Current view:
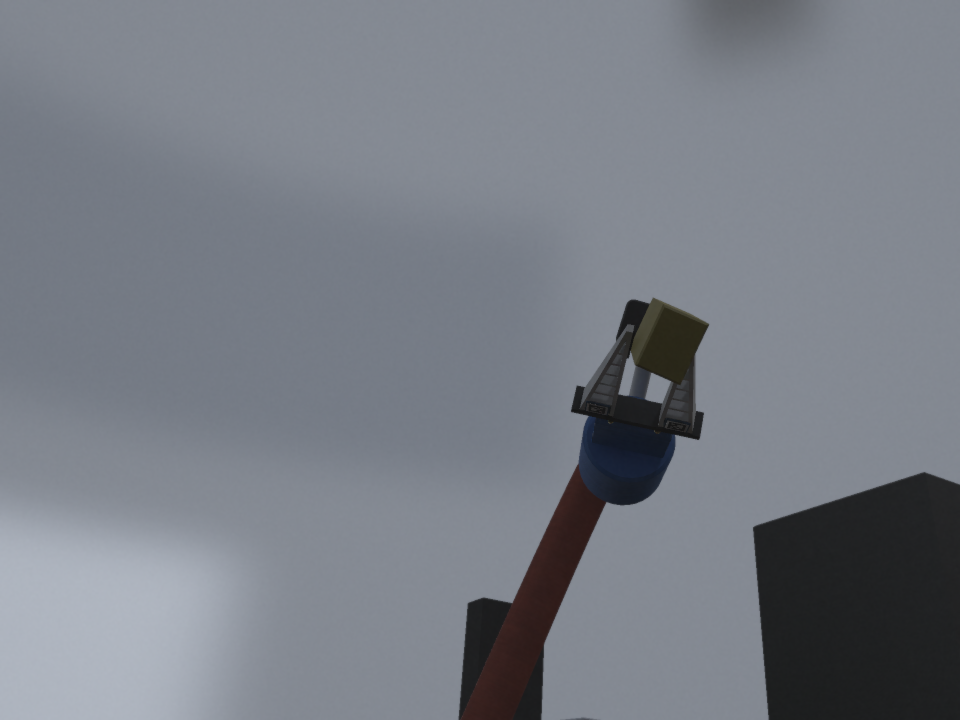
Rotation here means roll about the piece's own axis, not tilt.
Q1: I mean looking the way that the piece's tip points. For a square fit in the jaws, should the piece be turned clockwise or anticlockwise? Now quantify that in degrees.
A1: 12.6 deg clockwise
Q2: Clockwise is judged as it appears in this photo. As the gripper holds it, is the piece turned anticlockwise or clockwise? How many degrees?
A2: 12.6 deg clockwise
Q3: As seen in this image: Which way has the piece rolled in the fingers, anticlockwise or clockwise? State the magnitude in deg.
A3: 12.6 deg clockwise
